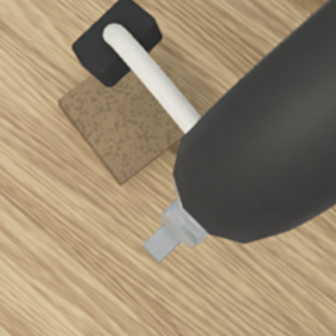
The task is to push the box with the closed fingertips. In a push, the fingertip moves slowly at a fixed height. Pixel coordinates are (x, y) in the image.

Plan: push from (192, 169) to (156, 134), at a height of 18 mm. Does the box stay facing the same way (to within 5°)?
Yes.
